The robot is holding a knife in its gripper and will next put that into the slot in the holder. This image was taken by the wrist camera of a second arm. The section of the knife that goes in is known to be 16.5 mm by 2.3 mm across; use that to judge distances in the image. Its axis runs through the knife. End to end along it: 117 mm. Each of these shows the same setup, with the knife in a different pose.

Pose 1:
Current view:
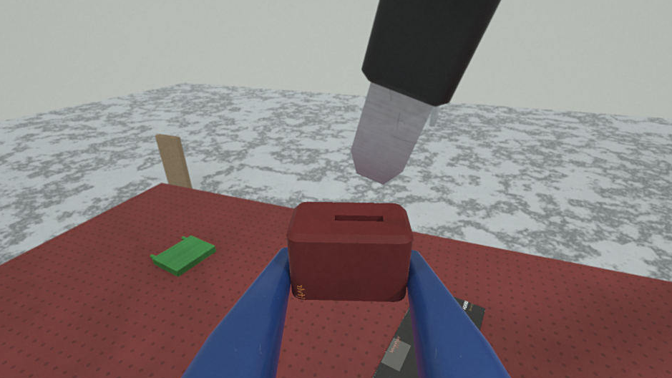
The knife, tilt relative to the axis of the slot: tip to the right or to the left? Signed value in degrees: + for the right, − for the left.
-13
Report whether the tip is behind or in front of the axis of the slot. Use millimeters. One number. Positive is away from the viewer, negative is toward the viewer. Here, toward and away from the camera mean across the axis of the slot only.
-9.4
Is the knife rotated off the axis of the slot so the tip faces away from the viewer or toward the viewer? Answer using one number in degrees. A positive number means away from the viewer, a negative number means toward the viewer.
+17

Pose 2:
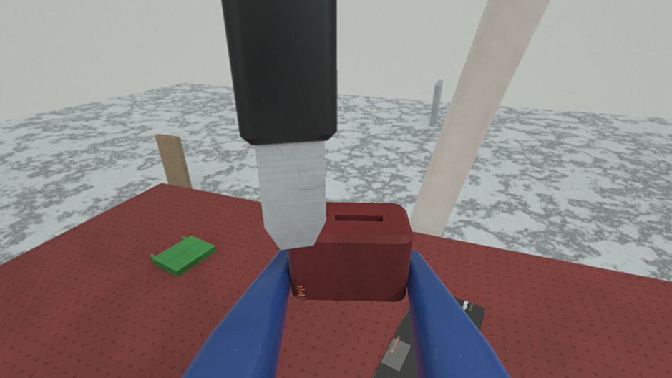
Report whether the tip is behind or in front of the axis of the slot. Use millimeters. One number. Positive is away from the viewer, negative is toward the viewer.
-27.7
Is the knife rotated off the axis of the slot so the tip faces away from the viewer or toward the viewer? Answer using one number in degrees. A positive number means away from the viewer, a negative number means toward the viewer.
-3

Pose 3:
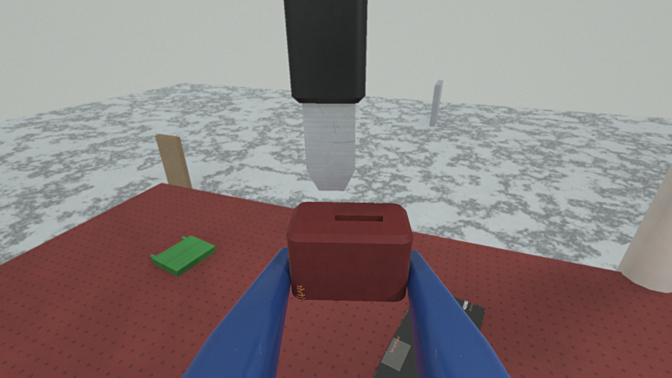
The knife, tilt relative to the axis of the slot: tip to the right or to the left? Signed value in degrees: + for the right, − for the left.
+1
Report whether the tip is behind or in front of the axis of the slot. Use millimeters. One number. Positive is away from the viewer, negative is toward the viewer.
+0.5
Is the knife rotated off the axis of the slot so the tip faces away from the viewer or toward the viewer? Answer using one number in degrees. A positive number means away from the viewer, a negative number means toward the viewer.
0

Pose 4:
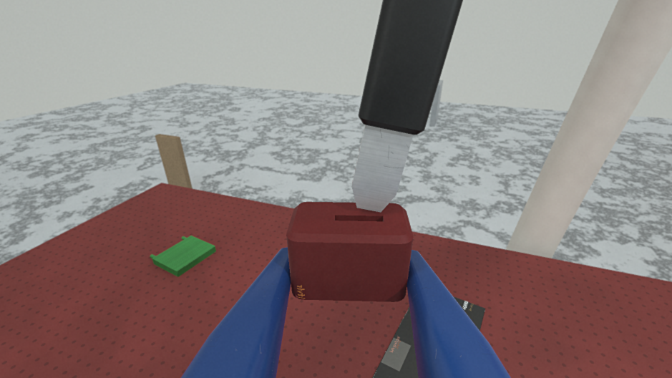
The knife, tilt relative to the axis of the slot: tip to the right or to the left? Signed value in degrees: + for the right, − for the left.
-11
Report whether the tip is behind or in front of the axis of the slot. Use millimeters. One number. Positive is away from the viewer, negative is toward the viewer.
+3.1
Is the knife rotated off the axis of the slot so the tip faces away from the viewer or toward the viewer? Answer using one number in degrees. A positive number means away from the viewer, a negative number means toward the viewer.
-7

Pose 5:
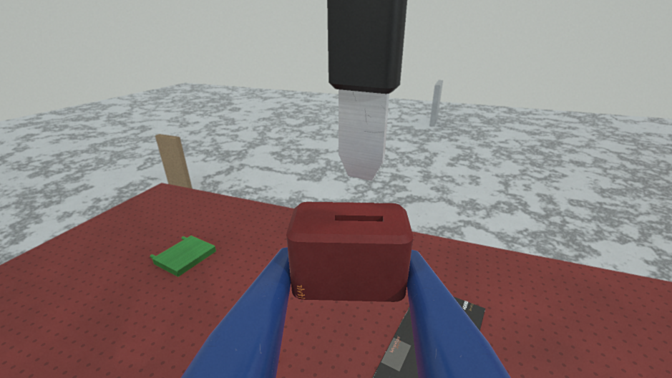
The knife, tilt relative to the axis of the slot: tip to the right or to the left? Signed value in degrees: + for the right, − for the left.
0
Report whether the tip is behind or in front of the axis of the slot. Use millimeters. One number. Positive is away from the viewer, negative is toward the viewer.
+5.0
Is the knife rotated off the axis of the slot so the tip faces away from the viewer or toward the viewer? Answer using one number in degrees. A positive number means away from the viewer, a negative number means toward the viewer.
0
